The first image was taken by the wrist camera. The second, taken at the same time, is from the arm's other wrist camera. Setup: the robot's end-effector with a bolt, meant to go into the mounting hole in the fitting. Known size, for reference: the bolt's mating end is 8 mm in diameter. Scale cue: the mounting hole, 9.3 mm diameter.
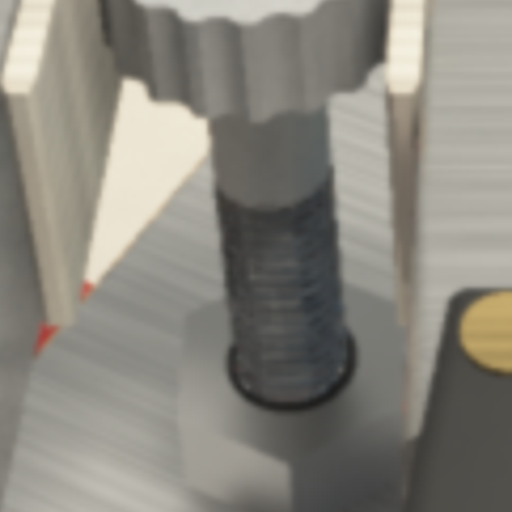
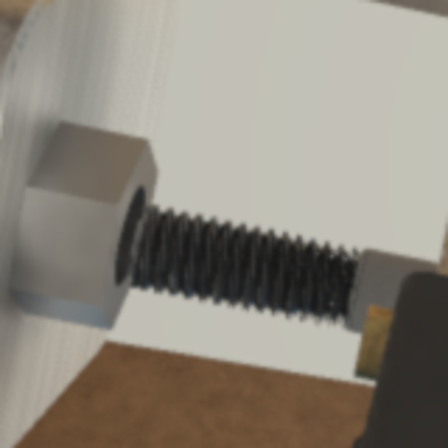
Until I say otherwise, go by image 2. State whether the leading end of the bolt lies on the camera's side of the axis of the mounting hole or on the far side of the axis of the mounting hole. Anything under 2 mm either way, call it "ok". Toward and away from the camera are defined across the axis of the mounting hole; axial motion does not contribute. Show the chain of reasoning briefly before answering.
Image 2: leading end at [139, 245], mounting hole at [130, 235]
Image 1: leading end at [290, 359], mounting hole at [292, 359]
Let g be the gap along the axis, d the offset away from image 2's camera, and s the offset downward in image 2
s ≈ 0.7 mm
In image 2 it looks 1.0 mm out along the axis: 0.98 g + 0.17 d = 1.0
In image 1 it looks -0.1 mm across the axis (right is positive): 0.78 d + 0.63 s = -0.1
Solving: g = 1.1 mm, d = -0.7 mm
Answer: ok
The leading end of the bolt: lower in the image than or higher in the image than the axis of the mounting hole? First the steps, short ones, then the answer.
Leading end at [139, 245], mounting hole at [130, 235]
Gap along the axis ≈ 1.1 mm
Pushed straight in, it lands at [126, 243]
Its miss has a component of 7.8 px down in the image
Scale that way ≈ 11.31 px/mm
Offset = 7.8 / 11.31 = 0.7 mm
Answer: lower
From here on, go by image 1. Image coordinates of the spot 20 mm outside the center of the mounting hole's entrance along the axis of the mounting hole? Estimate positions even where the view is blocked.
[273, 158]
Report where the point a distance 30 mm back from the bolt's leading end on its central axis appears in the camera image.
[261, 44]
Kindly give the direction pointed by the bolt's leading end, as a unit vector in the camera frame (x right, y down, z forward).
[0.00, 0.81, 0.59]
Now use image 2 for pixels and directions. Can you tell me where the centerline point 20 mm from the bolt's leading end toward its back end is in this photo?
[364, 290]
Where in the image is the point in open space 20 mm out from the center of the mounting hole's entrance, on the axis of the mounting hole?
[354, 281]
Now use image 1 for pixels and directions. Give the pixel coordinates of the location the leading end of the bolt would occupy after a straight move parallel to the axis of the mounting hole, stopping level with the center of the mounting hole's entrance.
[291, 370]
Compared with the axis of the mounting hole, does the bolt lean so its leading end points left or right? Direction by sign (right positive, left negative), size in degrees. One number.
0
